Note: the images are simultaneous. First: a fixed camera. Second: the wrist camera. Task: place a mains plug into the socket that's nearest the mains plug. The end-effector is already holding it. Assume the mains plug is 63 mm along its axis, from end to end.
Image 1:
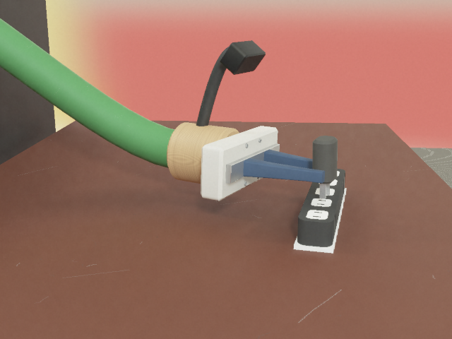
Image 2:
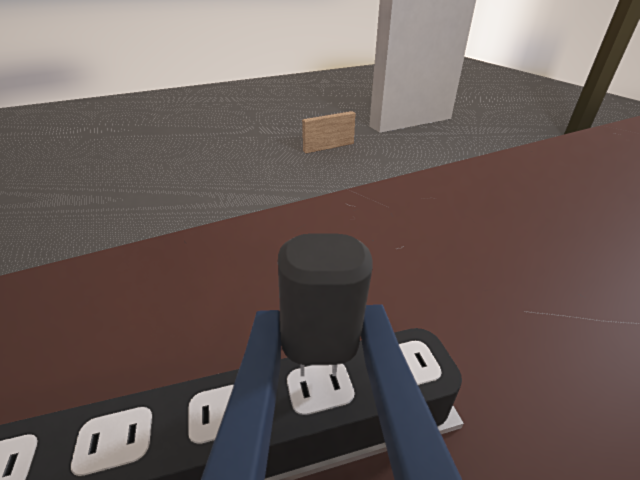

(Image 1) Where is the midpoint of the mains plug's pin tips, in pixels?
(324, 196)
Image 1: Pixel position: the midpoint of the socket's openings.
(321, 202)
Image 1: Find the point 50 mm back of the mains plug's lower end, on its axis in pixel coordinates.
(325, 150)
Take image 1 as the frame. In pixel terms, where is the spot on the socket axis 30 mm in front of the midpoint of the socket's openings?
(322, 174)
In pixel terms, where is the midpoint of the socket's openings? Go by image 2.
(320, 385)
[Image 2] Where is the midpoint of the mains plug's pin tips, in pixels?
(318, 369)
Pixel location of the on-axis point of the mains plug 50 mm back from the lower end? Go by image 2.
(323, 281)
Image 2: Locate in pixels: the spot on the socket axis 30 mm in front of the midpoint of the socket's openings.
(319, 339)
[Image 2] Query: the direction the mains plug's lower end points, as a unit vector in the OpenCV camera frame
[-0.04, 0.78, 0.62]
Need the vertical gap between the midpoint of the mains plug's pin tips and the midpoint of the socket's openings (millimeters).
6 mm
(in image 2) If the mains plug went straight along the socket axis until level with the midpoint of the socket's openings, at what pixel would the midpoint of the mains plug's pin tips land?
(318, 378)
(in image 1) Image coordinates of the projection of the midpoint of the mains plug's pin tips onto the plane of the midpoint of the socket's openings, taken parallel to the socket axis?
(324, 202)
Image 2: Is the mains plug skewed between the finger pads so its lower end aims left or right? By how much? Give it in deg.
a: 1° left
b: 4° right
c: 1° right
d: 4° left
d
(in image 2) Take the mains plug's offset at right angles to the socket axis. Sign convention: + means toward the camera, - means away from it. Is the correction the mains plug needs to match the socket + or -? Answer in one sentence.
The correction is +.
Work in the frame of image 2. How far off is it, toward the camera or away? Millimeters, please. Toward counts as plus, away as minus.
-3 mm
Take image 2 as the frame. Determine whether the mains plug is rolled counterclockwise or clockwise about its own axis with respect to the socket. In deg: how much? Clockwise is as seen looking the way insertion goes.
Clockwise, 13°
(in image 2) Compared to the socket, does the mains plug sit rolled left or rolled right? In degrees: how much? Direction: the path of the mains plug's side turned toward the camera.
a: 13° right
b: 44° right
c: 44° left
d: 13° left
d
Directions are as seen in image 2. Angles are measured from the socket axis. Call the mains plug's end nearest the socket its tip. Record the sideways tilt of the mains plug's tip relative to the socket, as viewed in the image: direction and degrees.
Left, 2°
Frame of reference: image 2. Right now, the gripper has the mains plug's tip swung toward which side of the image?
Left
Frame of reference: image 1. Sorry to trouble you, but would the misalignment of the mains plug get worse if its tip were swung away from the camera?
Yes
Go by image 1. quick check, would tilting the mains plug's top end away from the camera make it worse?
no
